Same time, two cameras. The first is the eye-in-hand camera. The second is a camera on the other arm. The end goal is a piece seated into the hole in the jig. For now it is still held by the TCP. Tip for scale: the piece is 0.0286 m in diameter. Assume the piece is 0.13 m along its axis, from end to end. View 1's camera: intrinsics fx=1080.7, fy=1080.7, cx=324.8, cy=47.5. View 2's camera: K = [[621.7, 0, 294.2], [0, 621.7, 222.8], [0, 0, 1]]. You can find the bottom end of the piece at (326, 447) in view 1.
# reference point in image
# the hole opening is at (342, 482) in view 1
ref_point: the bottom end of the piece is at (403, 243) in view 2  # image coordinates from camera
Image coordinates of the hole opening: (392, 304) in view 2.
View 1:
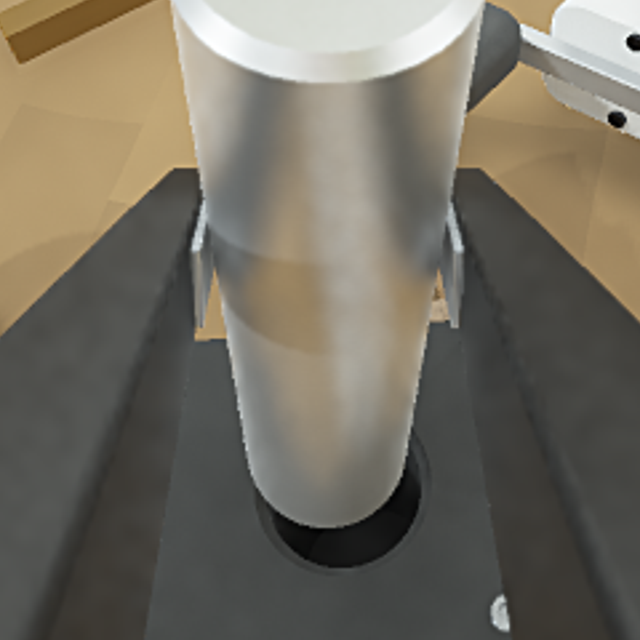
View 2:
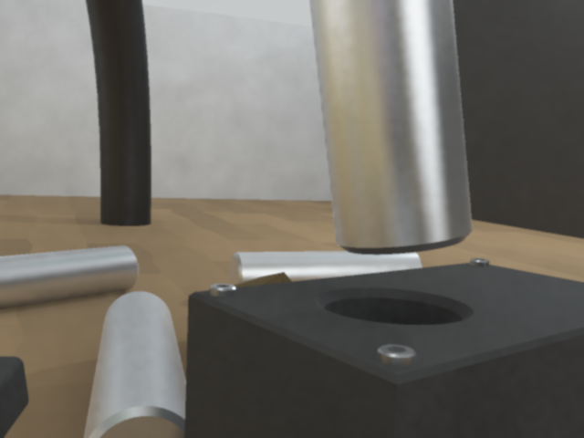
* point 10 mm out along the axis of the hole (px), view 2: (395, 258)
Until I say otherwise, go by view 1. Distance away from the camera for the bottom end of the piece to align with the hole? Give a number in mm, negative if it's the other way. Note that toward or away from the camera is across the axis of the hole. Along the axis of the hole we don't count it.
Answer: -1
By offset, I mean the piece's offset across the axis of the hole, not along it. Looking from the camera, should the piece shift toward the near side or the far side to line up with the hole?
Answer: Near side
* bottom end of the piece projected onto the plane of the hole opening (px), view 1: (335, 477)
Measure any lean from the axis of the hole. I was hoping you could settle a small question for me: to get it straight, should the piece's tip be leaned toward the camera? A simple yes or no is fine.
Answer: Yes
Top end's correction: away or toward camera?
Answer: away
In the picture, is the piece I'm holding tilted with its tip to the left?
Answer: Yes
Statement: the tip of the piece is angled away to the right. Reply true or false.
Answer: false
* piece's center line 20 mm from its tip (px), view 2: (394, 149)
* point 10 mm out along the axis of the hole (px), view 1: (335, 459)
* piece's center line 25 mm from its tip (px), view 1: (326, 394)
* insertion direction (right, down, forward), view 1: [0.13, 0.69, 0.71]
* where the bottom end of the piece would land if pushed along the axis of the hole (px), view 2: (399, 304)
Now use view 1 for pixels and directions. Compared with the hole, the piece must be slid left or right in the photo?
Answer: Right
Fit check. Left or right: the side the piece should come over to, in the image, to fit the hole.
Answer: Right
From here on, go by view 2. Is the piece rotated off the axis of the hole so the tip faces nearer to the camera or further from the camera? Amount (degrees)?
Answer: further, 2°
